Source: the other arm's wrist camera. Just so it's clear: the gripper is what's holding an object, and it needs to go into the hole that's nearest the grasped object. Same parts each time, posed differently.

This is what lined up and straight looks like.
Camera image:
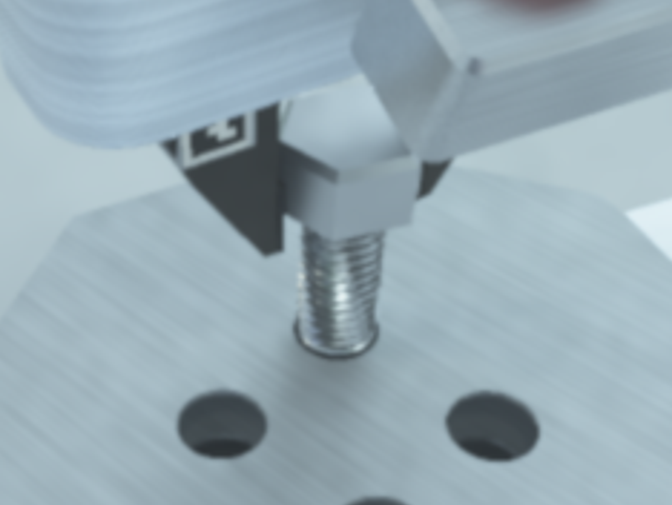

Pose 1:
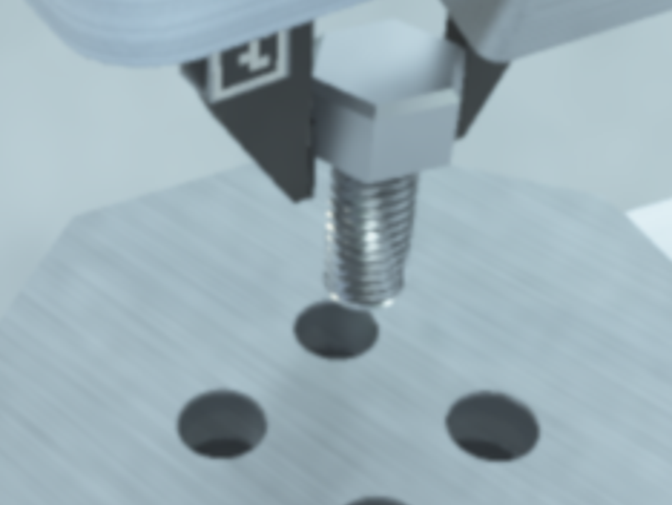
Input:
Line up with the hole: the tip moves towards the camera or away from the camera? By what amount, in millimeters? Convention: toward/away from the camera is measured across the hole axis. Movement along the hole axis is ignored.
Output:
away, 0.8 mm
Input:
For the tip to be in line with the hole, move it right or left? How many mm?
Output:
left, 5.9 mm
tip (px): (364, 283)
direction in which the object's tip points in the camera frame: [0.04, 0.67, 0.74]
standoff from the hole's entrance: 17.0 mm
